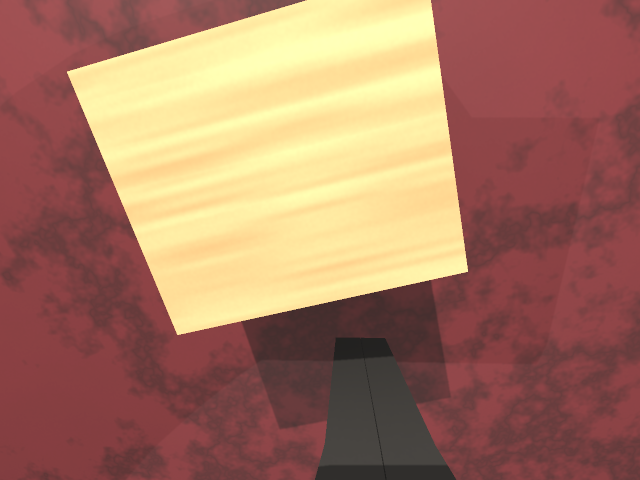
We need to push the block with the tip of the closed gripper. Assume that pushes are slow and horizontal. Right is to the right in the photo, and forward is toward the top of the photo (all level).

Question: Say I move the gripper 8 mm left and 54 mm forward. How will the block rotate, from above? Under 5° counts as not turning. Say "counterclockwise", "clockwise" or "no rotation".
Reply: counterclockwise

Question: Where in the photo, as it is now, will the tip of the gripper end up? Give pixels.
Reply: [335, 142]

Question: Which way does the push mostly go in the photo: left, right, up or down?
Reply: up

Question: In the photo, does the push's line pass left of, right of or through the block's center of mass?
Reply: Right of it
